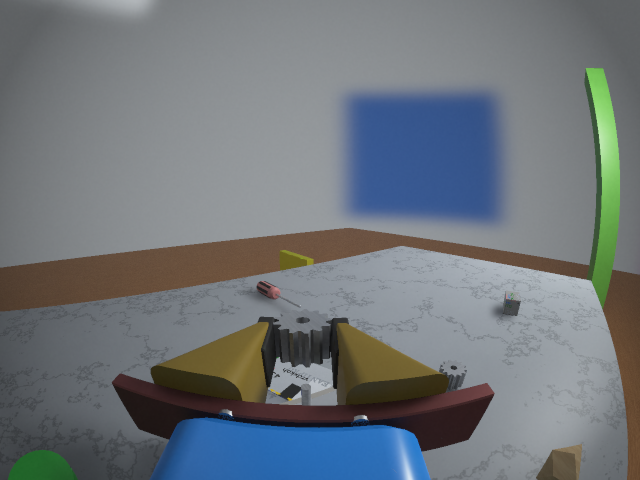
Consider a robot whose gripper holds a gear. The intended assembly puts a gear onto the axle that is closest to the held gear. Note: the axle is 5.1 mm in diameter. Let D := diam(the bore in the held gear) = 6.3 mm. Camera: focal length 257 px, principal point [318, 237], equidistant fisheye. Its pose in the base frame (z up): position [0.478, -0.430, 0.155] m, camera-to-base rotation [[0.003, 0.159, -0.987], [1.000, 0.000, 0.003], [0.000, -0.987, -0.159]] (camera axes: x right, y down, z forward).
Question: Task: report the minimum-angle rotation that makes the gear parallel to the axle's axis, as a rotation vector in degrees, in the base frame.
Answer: [-1, 3, 0]
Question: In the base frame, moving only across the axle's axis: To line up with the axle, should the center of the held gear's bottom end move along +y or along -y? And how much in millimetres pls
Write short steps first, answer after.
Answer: Move right ≈ 0.5 mm, along [-0.06, 1.00, 0.00]
Move farther from the camera ≈ 4.2 mm, along [-1.00, -0.06, 0.00]
y: 0.5 × 1.0 + 4.2 × -0.06 = 0.2 mm
=> +y, 0.2 mm
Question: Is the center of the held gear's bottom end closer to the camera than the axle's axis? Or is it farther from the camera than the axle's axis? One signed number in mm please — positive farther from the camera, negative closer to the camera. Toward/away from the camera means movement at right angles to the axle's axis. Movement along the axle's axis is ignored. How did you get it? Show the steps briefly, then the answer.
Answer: Lower end at [303, 352], axle at [305, 386]
Gap along the axis ≈ 25.4 mm
Pushed straight on, it lands at [305, 392]
Its miss has a component of 5.4 px closer to the camera
Scale that way ≈ 1.3 px/mm
Offset = 5.4 / 1.3 = 4.2 mm
=> -4.2
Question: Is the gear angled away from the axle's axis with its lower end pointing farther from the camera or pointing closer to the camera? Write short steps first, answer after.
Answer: Lower end at [303, 352]
10 mm back along its center line: [302, 332]
If it were straight, that would be at [303, 333]
The difference has a component of 0.6 px farther from the camera
At about 1.15 px/mm, that's 0.6 / 1.15 = 0.5 mm
Its rear end leans asin(0.5 / 10) = 3° that way, so its lower end points closer to the camera
=> closer
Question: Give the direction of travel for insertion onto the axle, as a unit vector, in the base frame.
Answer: [0.00, 0.00, -1.00]
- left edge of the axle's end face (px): [300, 387]
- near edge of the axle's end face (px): [306, 390]
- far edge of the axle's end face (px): [305, 383]
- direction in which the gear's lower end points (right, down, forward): [0.01, 0.99, 0.11]
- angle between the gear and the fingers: 96°
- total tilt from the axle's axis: 3°
